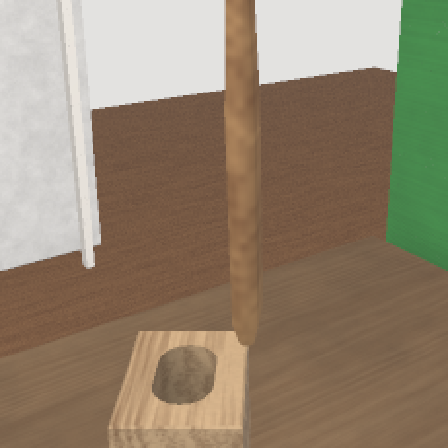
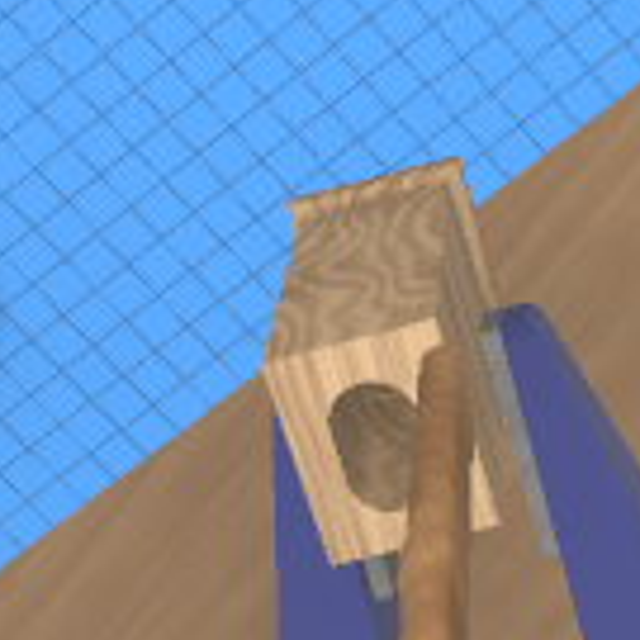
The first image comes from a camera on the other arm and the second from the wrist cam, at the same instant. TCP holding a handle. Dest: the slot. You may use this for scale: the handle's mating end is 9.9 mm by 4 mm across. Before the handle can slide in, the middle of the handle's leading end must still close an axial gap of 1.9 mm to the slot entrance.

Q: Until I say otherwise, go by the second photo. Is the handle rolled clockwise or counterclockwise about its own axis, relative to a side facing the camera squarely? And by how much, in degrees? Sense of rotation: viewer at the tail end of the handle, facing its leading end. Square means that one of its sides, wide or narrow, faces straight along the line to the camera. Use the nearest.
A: Counterclockwise, 13°

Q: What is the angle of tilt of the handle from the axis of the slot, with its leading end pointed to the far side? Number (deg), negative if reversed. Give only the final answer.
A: -2

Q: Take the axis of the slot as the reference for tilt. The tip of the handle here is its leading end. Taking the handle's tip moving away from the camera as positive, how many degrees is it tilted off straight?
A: -2°

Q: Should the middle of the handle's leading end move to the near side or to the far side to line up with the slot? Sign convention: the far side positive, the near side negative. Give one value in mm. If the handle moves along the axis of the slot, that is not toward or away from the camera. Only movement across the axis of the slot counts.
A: +10

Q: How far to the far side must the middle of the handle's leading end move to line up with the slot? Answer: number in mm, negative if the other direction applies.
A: +10

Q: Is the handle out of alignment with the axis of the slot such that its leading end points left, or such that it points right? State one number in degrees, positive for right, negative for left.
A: -1

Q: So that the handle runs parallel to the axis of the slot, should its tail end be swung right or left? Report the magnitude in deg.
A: Left, 1°

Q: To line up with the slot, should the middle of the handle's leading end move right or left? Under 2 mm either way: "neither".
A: Left

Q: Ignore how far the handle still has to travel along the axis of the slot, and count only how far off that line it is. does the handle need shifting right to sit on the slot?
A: no
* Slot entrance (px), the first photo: (185, 372)
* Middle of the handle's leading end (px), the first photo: (248, 334)
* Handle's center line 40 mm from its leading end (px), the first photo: (242, 79)
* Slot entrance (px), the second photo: (381, 447)
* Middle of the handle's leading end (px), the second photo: (448, 370)
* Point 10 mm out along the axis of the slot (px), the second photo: (374, 504)
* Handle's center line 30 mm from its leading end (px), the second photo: (437, 566)
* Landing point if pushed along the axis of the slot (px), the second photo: (448, 360)
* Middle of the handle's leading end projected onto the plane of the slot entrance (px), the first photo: (248, 345)
